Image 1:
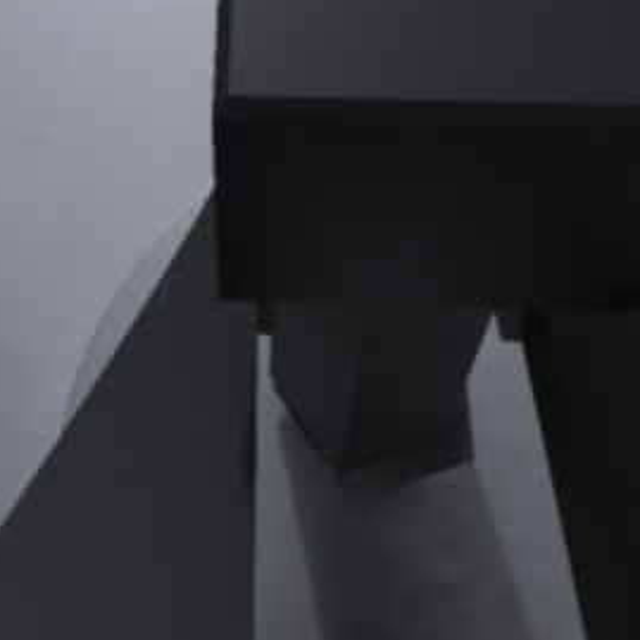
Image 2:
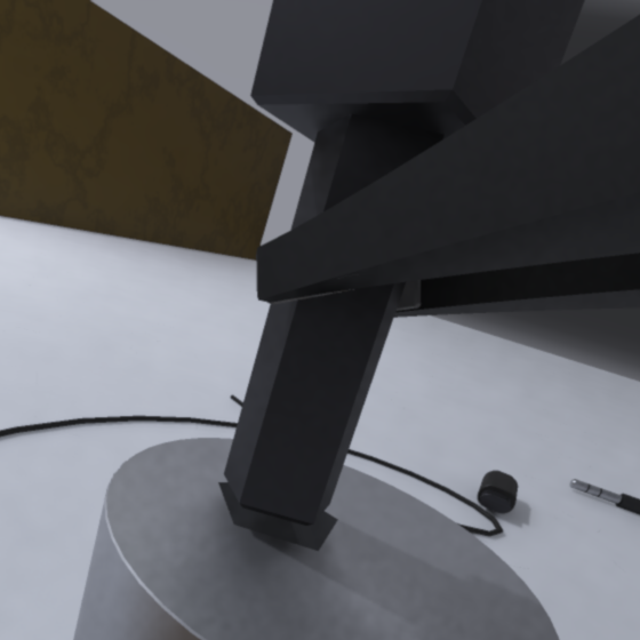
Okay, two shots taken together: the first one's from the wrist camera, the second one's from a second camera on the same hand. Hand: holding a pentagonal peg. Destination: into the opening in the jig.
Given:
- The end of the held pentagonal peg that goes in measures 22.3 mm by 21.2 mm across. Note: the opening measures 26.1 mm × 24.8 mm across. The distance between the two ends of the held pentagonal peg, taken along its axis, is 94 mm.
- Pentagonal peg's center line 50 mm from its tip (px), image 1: (399, 197)
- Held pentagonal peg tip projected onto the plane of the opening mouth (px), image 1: (361, 385)
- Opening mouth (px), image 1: (379, 386)
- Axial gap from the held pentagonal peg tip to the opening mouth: 2.7 mm

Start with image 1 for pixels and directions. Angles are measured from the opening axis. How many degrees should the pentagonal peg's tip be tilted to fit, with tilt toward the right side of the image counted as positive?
3°
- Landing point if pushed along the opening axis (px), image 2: (270, 512)
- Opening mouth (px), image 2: (277, 510)

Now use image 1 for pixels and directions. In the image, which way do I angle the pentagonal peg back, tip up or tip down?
Tip up

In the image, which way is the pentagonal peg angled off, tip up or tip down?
Tip down

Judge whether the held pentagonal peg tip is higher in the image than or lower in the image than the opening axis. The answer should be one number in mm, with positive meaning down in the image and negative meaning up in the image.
-0.1
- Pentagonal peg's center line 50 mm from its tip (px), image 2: (355, 238)
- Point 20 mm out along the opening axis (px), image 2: (310, 420)
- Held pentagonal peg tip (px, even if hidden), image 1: (361, 380)
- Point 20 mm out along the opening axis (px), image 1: (384, 340)
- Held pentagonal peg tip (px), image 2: (274, 500)

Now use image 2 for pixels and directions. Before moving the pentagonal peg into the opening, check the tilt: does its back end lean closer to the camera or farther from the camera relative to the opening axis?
Farther
